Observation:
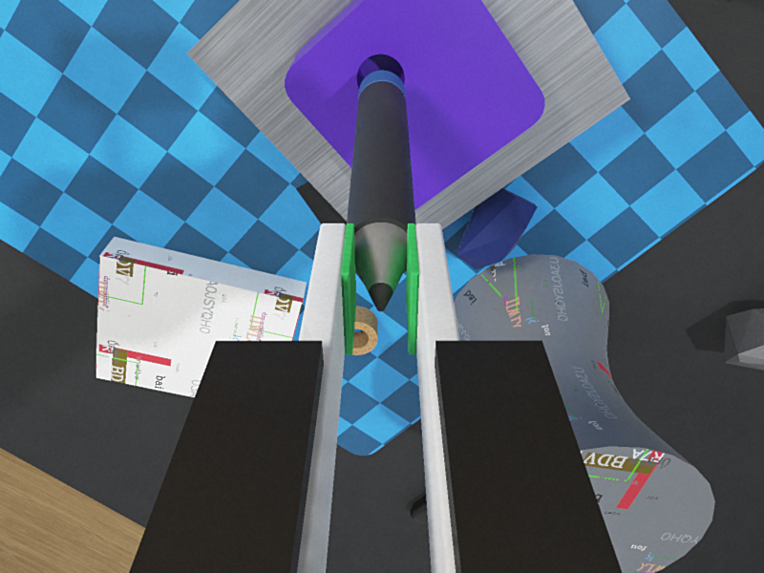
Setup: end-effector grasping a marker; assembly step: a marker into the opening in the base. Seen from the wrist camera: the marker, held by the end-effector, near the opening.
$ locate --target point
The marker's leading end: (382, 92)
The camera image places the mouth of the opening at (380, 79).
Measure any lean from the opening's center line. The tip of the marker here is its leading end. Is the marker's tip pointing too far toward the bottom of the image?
No
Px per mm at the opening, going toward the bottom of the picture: 2.7
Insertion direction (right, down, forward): [0.00, -0.55, 0.83]
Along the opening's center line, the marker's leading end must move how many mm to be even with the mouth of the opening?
Unclear from nearly end-on: roughly 9 to 35 mm. A look from the side would help.
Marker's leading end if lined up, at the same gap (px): (380, 91)
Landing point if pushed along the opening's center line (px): (382, 80)
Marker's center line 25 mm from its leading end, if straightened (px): (381, 114)
